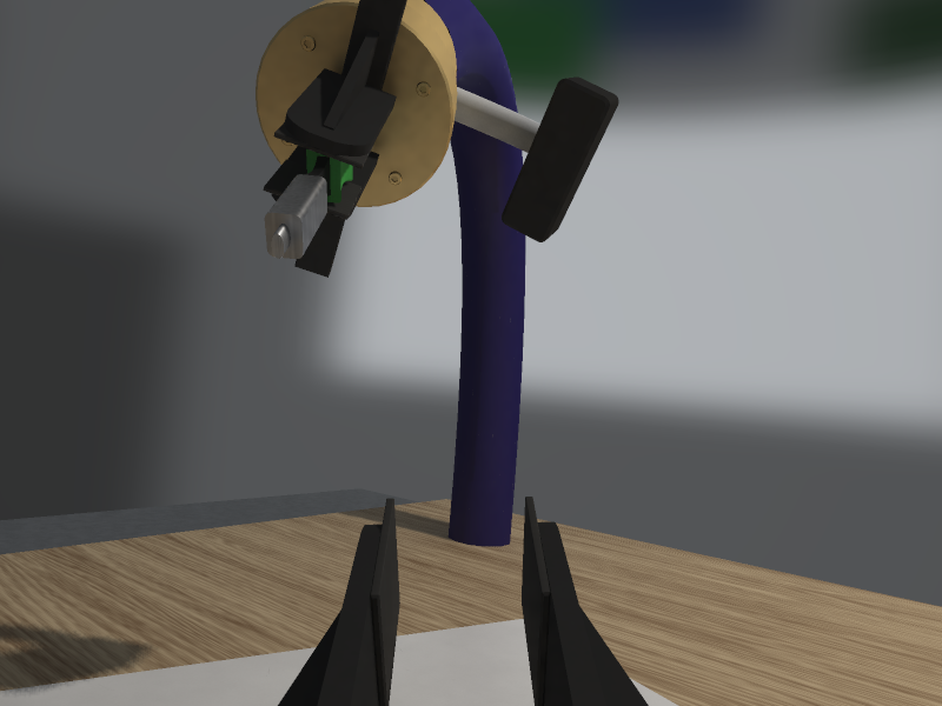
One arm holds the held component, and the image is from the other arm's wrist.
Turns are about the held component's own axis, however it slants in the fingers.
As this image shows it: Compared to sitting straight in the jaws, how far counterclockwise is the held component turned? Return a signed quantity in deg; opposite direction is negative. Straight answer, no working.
15
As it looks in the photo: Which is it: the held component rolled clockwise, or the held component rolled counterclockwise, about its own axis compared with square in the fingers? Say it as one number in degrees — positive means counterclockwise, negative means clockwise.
15
